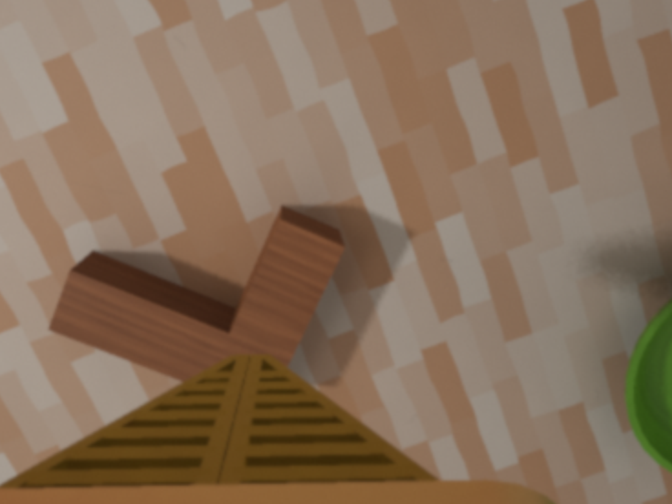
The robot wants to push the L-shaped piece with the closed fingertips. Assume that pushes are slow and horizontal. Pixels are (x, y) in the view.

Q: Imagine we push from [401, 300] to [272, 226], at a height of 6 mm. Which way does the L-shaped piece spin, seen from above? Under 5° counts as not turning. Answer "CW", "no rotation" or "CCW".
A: CCW
